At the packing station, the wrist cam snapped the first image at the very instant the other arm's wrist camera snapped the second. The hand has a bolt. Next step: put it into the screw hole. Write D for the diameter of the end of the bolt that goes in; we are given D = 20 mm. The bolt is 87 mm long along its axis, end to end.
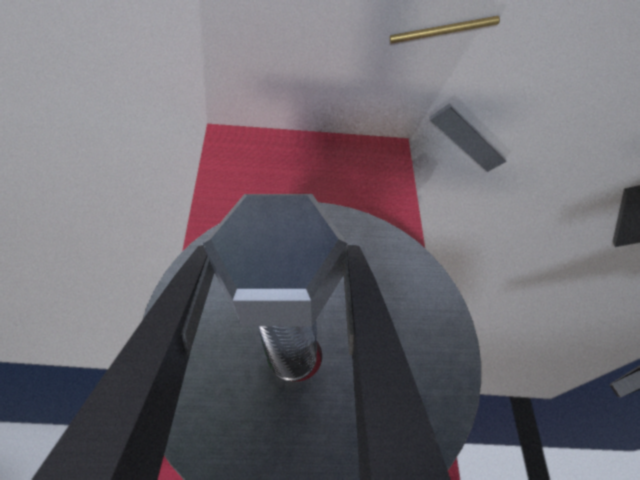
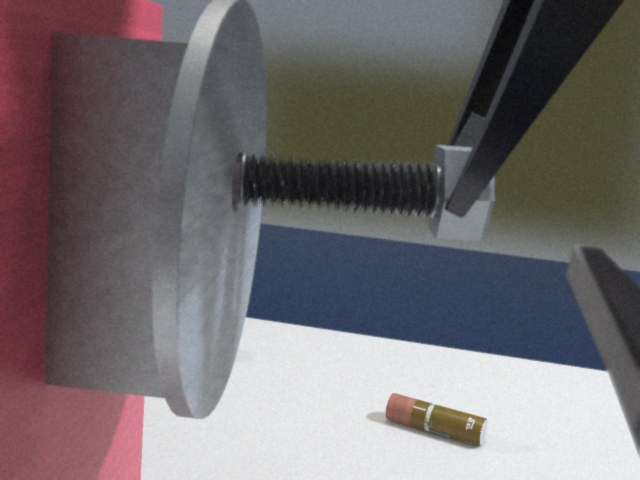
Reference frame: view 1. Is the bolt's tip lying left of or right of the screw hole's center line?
left

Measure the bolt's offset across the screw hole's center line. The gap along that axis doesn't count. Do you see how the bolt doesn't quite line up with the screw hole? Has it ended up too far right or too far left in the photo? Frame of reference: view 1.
It's ended up too far left.

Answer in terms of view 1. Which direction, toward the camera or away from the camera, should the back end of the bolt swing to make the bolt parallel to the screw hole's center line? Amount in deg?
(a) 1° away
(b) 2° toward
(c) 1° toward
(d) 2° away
d

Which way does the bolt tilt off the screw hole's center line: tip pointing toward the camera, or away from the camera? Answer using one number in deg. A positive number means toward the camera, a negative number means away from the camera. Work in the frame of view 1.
-2

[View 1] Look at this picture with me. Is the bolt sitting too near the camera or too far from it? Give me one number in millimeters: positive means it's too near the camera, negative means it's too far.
+1.4 mm
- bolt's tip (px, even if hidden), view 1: (292, 357)
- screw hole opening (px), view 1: (296, 355)
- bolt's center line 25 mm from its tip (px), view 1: (288, 333)
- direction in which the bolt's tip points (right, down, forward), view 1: [0.00, 0.54, 0.84]
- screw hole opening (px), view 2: (238, 182)
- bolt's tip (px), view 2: (242, 178)
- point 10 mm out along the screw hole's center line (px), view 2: (265, 185)
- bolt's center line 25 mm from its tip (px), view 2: (312, 183)
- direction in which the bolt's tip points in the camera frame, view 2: [-1.00, -0.06, -0.03]
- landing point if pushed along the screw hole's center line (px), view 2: (239, 178)
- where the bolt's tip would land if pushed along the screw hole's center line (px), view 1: (292, 357)

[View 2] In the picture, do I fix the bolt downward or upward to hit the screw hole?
Fix it downward in the picture.

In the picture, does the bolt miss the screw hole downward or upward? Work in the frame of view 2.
It misses upward in the picture.
